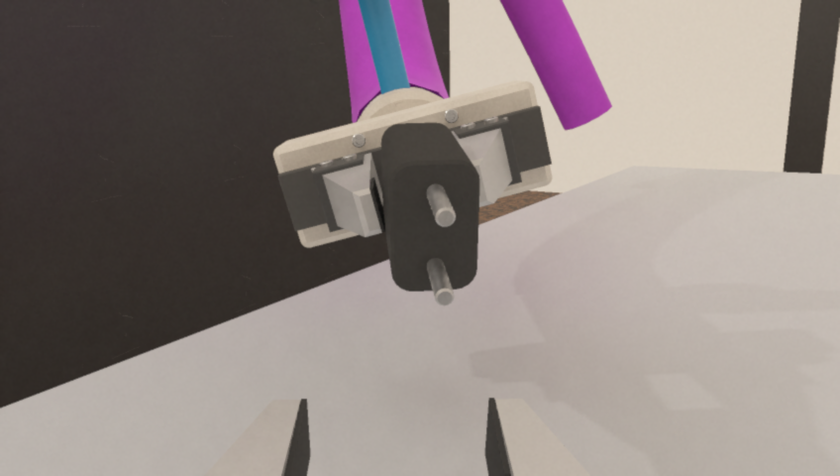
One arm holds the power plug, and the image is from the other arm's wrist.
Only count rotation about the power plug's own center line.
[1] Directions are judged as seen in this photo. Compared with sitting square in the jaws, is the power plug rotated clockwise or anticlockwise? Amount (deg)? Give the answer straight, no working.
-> Clockwise, 14 deg
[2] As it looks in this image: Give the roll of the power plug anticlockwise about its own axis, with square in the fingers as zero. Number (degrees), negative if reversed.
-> -14
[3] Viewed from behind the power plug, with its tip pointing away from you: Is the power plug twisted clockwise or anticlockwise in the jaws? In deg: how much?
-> Anticlockwise, 14 deg
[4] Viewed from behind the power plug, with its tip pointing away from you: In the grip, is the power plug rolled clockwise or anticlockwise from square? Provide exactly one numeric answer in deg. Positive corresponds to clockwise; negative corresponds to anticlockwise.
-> -14
